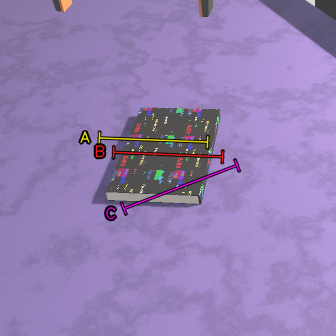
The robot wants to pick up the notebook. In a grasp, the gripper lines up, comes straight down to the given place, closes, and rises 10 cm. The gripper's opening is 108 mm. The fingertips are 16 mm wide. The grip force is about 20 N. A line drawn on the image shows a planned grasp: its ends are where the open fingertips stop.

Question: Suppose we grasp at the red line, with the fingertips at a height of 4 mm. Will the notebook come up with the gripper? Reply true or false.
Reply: true
